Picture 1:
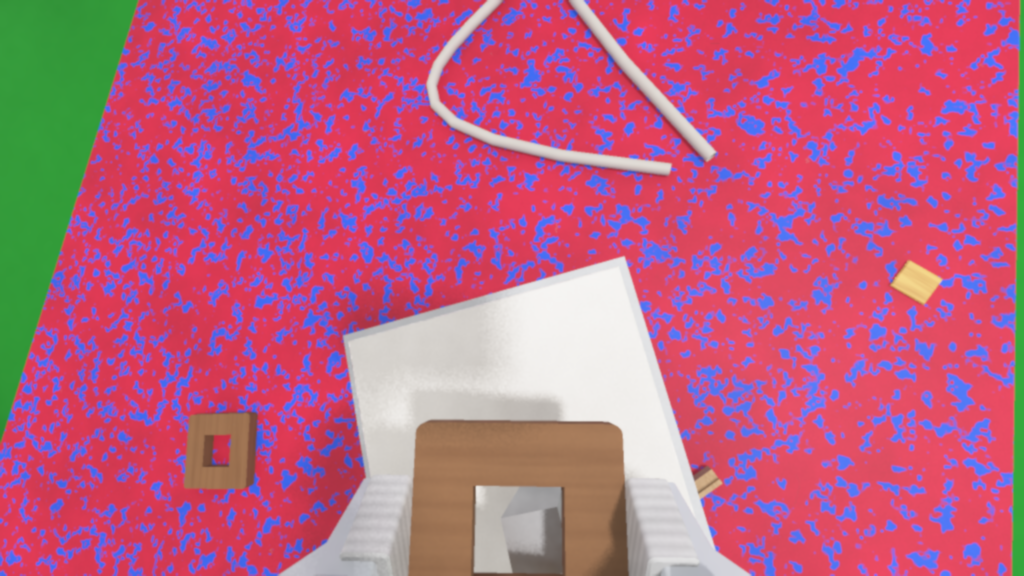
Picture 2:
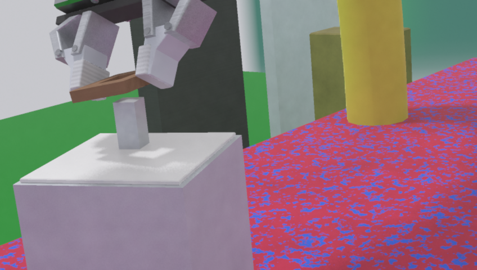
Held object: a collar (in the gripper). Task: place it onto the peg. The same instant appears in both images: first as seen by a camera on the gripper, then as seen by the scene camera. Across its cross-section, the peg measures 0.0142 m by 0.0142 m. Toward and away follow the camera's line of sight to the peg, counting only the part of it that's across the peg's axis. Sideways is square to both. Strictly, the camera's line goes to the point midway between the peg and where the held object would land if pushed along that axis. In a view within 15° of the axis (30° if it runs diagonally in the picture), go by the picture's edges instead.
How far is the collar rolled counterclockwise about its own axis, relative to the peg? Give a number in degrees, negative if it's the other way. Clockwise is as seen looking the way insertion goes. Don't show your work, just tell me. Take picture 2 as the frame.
-14
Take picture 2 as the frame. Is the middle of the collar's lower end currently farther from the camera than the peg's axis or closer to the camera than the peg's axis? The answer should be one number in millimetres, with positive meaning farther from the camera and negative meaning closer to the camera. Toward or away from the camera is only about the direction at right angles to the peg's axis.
-7
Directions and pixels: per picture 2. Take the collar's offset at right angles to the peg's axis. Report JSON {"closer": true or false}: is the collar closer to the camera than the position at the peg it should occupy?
{"closer": true}
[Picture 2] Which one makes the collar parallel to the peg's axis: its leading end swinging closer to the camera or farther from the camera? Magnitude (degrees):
5 degrees farther
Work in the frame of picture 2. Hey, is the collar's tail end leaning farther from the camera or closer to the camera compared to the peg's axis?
farther
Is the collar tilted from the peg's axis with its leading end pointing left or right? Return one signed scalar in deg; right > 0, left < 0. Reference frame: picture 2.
9
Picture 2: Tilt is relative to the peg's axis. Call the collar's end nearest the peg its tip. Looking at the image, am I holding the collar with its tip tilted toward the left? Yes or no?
No
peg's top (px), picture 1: (535, 544)
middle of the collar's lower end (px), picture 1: (518, 525)
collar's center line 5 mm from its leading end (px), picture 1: (518, 532)
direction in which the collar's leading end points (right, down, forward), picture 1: [0.02, 0.20, 0.98]
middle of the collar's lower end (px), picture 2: (122, 88)
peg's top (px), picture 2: (128, 99)
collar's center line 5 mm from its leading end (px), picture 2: (120, 80)
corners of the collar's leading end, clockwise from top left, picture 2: (71, 103), (119, 85), (173, 74), (126, 93)
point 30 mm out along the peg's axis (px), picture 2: (122, 50)
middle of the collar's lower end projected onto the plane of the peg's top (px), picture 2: (124, 102)
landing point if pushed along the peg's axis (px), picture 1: (524, 512)
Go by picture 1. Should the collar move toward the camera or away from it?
away
